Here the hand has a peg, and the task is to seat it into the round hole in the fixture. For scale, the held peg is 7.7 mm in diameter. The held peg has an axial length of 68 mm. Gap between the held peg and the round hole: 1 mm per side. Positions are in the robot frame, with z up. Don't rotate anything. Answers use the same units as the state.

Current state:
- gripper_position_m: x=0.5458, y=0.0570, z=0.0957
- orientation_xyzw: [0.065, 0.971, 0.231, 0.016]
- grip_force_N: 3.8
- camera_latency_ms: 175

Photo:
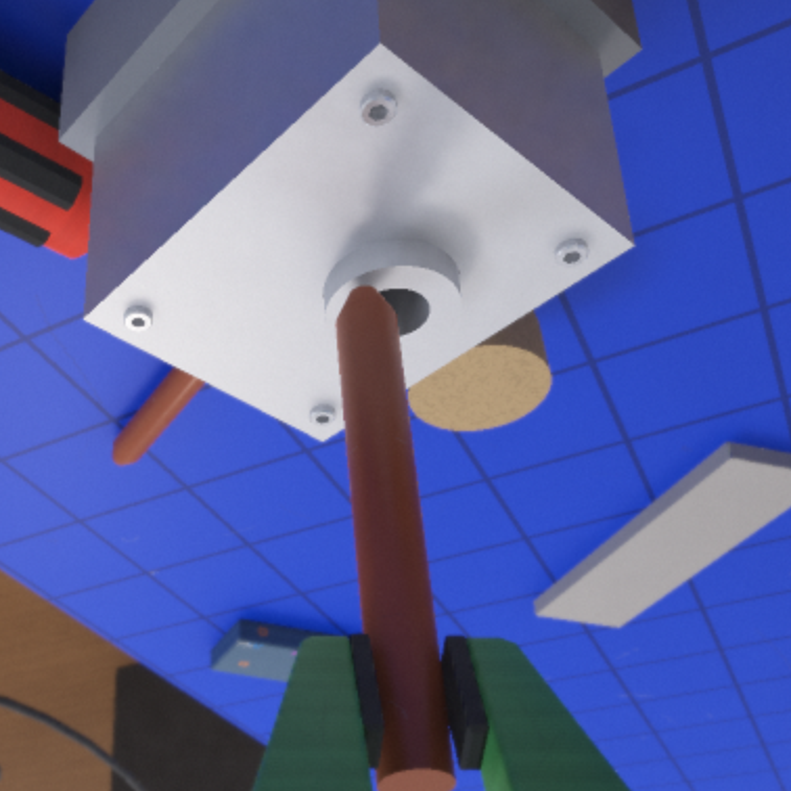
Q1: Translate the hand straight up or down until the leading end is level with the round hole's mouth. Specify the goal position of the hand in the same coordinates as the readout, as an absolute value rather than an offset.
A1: x=0.5458, y=0.0570, z=0.0942
